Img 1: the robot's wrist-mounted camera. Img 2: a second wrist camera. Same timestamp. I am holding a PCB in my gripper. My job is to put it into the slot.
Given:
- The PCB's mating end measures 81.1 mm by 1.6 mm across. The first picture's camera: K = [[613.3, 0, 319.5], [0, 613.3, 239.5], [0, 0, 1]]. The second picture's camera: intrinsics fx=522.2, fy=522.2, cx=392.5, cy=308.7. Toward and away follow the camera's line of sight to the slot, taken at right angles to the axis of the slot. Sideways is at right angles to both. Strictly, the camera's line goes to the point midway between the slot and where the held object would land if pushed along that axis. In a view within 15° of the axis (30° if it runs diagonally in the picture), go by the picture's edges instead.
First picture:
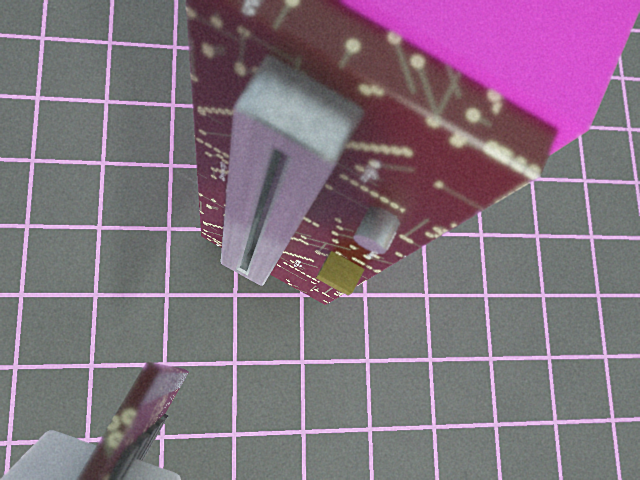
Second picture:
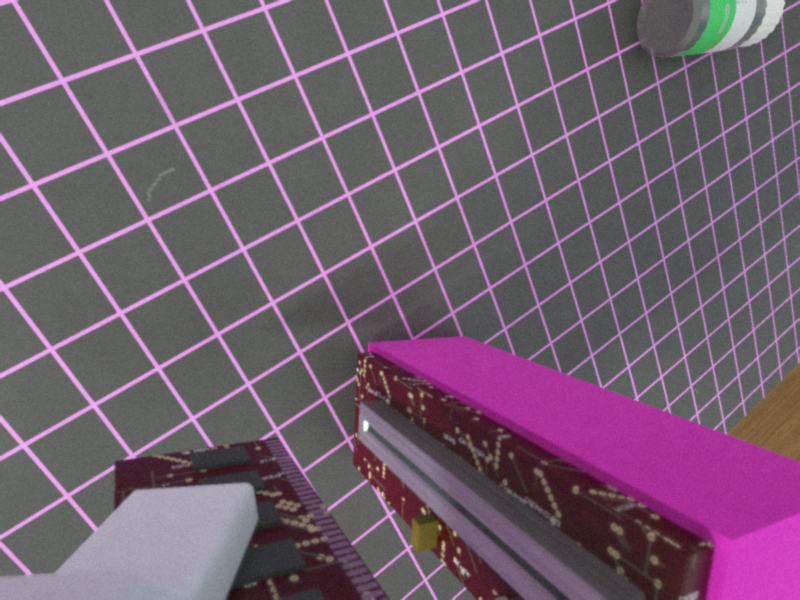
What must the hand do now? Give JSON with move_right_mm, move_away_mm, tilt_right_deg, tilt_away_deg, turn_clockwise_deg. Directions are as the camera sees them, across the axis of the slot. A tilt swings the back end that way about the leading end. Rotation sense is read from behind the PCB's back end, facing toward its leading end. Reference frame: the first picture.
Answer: {"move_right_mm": 0.0, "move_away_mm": 0.0, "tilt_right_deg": 0, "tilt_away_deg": 0, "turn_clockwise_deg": 0}
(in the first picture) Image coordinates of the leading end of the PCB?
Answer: [176, 368]
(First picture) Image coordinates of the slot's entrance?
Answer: [253, 234]
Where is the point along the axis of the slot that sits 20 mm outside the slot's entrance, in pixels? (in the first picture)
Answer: [194, 336]
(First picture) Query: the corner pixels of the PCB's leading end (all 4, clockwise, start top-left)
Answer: [149, 361], [182, 368], [189, 371], [163, 369]
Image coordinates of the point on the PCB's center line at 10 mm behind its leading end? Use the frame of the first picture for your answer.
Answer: [143, 425]
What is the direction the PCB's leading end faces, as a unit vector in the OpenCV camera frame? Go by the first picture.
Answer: [0.46, -0.85, 0.27]
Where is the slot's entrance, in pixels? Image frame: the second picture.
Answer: [440, 493]
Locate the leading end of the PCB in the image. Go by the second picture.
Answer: [332, 519]
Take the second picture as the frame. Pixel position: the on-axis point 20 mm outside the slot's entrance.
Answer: [358, 512]
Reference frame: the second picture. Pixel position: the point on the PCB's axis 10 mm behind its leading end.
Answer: [283, 530]
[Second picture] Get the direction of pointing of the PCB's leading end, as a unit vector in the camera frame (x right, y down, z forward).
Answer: [0.89, -0.03, 0.46]
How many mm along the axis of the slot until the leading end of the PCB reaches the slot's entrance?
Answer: 25.8 mm
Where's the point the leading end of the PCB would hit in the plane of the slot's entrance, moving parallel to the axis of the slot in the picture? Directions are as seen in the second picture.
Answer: [441, 494]
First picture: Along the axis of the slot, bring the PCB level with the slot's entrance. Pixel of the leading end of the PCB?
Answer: [253, 234]
